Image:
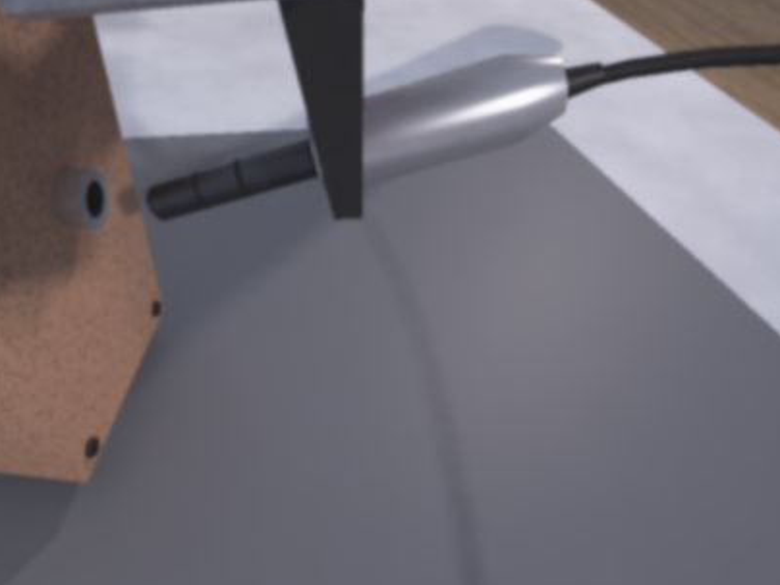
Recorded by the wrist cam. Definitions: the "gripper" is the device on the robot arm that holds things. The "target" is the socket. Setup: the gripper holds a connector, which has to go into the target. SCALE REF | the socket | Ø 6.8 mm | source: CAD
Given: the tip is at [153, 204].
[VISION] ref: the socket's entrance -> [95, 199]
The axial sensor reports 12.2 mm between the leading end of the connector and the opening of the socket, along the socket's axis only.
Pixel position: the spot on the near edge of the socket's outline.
[85, 198]

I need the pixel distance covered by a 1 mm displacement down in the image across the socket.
5.6

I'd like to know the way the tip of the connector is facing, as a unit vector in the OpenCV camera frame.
[-0.96, 0.22, 0.19]

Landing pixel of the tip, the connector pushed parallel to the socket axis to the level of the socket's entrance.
[84, 198]

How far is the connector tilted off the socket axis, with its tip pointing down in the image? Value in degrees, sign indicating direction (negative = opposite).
20

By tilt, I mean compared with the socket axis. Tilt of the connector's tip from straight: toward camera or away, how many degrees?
Away, 5°

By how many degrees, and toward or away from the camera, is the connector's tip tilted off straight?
5 degrees, away from the camera.

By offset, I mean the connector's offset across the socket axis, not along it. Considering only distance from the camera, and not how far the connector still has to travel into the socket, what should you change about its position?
Move it farther from the camera

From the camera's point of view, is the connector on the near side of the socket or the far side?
The near side.
